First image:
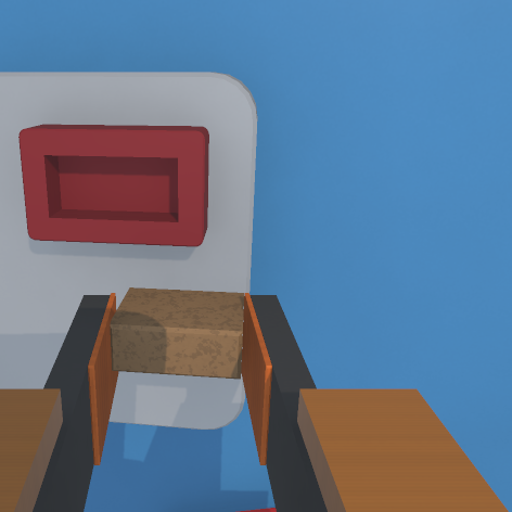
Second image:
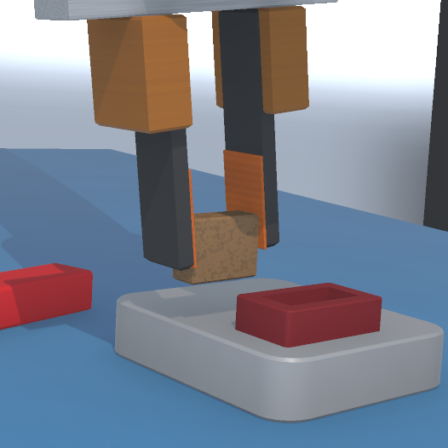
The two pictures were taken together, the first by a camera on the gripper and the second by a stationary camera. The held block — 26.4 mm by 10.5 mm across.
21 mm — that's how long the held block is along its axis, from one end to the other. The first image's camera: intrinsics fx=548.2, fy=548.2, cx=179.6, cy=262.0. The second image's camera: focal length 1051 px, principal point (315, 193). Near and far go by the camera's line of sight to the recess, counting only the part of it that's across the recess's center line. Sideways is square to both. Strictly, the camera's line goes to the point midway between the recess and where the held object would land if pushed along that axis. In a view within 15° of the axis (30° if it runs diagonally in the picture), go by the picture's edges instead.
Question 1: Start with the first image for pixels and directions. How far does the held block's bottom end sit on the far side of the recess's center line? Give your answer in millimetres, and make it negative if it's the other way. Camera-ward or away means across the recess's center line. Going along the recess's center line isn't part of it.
14.8

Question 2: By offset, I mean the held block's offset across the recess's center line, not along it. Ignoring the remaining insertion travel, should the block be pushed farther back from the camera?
No.

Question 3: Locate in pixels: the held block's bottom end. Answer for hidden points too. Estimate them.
(186, 309)

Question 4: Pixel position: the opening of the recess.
(111, 188)

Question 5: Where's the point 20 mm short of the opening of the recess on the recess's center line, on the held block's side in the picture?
(84, 209)

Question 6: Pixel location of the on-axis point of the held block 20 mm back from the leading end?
(175, 350)

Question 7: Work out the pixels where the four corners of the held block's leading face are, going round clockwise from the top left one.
(133, 289), (240, 294), (239, 330), (134, 324)

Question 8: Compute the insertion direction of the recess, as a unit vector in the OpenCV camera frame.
[0.14, -0.32, 0.94]

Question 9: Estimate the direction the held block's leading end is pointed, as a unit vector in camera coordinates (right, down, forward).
[0.12, -0.32, 0.94]

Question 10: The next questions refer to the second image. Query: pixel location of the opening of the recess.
(310, 295)

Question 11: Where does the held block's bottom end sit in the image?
(215, 278)

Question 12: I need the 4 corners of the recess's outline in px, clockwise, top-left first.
(260, 296), (329, 286), (359, 295), (290, 305)

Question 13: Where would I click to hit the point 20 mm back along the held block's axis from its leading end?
(217, 217)

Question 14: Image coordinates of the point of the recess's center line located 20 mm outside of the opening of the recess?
(314, 234)

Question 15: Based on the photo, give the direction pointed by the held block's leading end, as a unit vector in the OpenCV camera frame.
[-0.06, 0.99, 0.13]

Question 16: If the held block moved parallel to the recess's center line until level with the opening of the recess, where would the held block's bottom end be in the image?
(214, 284)

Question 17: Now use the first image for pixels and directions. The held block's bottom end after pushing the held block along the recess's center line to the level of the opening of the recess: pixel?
(187, 306)
